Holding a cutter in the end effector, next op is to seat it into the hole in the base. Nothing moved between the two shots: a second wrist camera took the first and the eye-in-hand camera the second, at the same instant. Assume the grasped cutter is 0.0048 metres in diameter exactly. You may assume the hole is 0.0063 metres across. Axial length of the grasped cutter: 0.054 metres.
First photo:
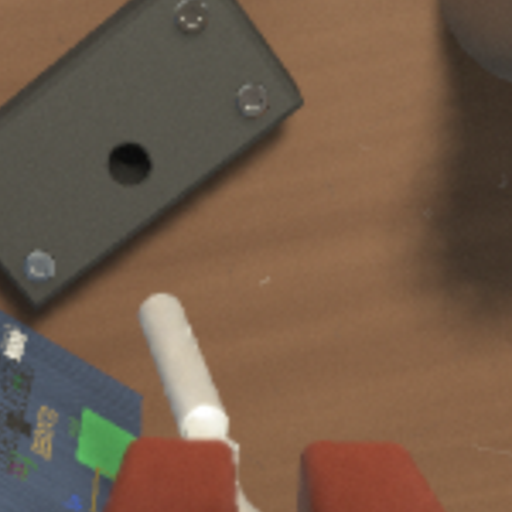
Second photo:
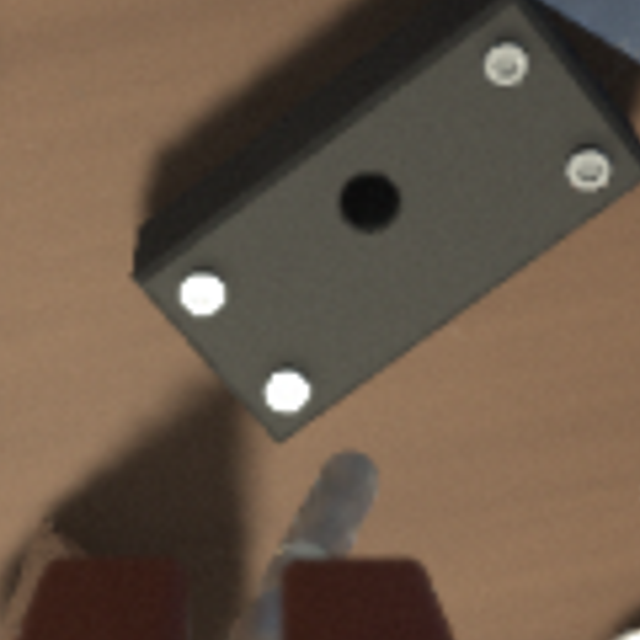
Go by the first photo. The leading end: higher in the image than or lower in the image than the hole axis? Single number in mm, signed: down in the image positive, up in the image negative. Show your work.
Leading end at (159, 311), hole at (128, 165)
Gap along the axis ≈ 66.6 mm
Pushed straight in, it lands at (163, 165)
Its miss has a component of 0.2 px up in the image
Scale that way ≈ 6.74 px/mm
Offset = 0.2 / 6.74 = 0.0 mm
Final answer: 0.0
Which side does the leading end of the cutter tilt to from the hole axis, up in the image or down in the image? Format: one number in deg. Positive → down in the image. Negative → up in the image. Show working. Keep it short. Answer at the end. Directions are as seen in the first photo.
Leading end at (159, 311)
20 mm back along its center line: (196, 407)
If it were straight, that would be at (158, 378)
The difference has a component of 30.9 px down in the image
At about 9.54 px/mm, that's 30.9 / 9.54 = 3.2 mm
Its rear end leans asin(3.2 / 20) = 9° that way, so its leading end points up in the image
Final answer: -9
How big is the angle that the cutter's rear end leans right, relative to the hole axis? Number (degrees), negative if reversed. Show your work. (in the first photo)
Leading end at (159, 311)
20 mm back along its center line: (196, 407)
If it were straight, that would be at (158, 378)
The difference has a component of 39.1 px right
At about 10.23 px/mm, that's 39.1 / 10.23 = 3.8 mm
Its rear end leans asin(3.8 / 20) = 11° that way, so its leading end points left
Final answer: 11
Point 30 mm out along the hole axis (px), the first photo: (122, 220)
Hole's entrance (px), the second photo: (370, 201)
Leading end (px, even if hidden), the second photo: (351, 477)
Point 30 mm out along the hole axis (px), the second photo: (387, 306)
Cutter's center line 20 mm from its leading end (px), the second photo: (310, 556)
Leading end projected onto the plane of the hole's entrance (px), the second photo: (322, 202)
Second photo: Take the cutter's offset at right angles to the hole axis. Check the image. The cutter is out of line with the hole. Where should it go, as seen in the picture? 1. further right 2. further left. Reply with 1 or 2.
1
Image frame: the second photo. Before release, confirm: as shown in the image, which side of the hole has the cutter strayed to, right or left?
Left
